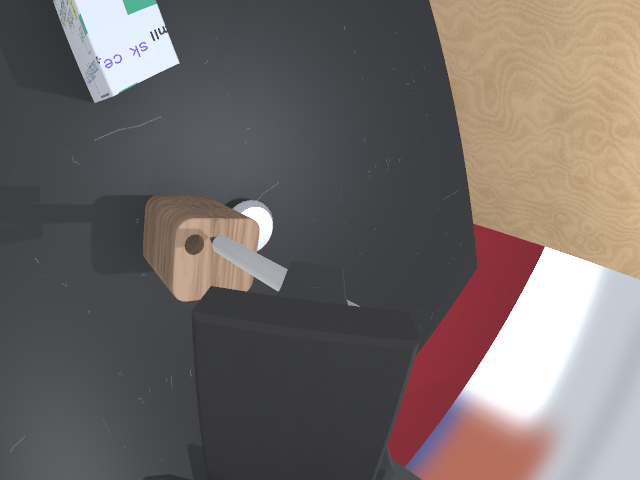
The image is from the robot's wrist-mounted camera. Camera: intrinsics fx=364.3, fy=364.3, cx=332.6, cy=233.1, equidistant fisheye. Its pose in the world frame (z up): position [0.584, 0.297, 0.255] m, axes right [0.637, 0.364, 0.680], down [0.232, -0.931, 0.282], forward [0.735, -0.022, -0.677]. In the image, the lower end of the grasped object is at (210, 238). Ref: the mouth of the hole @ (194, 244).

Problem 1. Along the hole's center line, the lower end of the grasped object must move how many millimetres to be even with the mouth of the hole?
1.6 mm
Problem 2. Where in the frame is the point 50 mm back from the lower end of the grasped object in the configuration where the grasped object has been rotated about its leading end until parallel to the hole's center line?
(254, 268)
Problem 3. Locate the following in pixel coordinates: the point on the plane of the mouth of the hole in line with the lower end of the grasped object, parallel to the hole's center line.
(209, 237)
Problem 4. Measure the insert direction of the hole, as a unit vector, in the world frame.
[0.00, 0.00, -1.00]
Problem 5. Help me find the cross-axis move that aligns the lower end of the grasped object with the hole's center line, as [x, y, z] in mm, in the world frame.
[-7.7, -6.5, 0.0]
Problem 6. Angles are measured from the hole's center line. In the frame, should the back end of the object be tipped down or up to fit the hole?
down
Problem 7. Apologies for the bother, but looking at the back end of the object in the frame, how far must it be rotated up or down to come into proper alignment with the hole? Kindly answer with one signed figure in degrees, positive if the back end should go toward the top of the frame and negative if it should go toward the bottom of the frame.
-2°
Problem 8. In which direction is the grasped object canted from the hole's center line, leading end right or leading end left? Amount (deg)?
Left, 1°
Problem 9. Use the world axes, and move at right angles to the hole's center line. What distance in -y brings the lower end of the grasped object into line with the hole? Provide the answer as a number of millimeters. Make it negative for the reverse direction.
6.5
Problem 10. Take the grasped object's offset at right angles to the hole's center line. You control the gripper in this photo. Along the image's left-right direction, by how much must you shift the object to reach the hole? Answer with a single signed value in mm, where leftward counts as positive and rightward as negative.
+9.9 mm
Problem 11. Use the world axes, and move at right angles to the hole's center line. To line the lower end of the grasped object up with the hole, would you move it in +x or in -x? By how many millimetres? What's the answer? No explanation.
-x, 7.7 mm
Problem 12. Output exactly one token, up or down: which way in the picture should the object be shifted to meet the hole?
down
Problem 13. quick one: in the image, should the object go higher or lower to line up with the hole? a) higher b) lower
b
